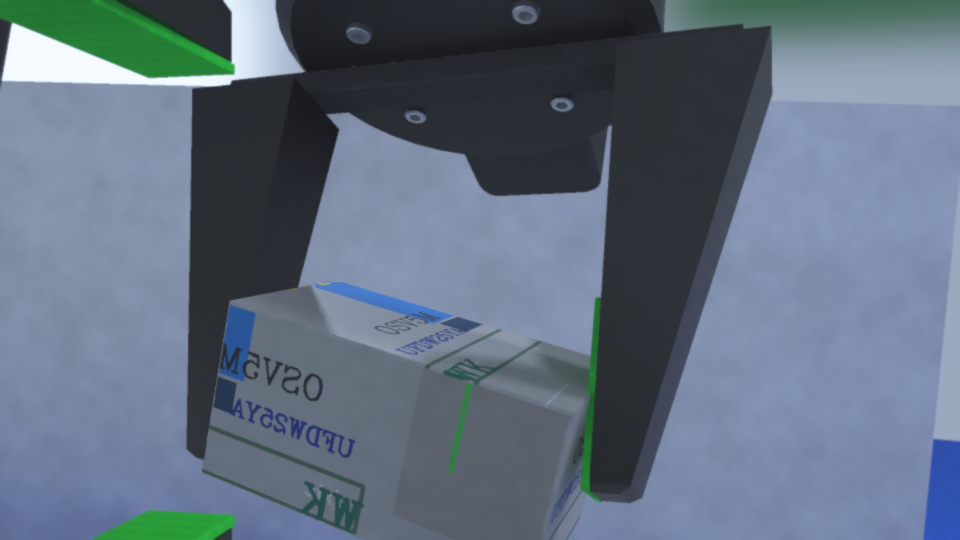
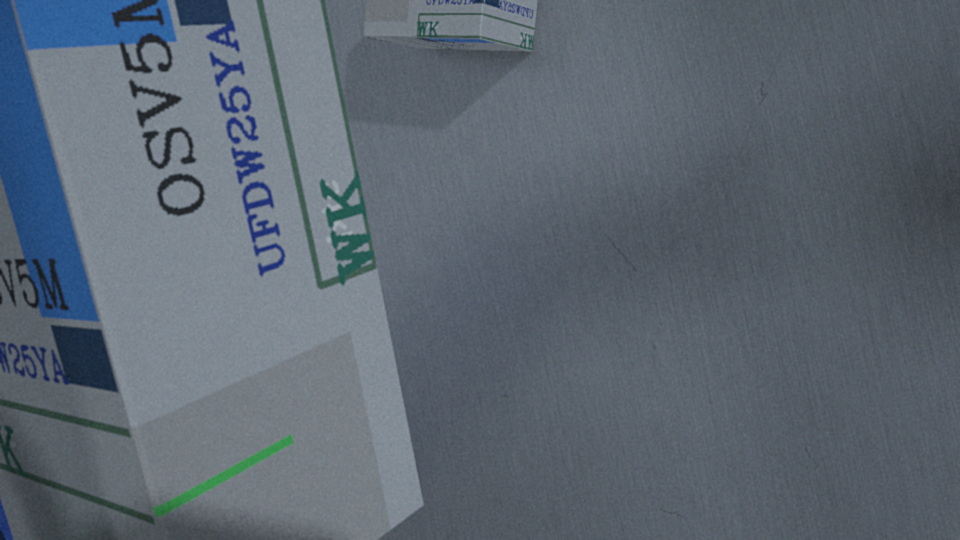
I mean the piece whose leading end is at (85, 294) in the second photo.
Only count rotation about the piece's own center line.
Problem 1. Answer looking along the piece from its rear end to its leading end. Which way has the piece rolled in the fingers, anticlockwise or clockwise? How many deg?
Anticlockwise, 15°
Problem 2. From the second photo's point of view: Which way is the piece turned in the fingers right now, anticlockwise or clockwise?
Anticlockwise
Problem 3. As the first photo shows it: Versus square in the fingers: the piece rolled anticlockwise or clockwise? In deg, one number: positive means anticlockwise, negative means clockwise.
-15
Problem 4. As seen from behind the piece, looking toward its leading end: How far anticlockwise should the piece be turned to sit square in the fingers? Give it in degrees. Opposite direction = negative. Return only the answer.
-15
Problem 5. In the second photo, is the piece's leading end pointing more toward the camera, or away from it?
Away
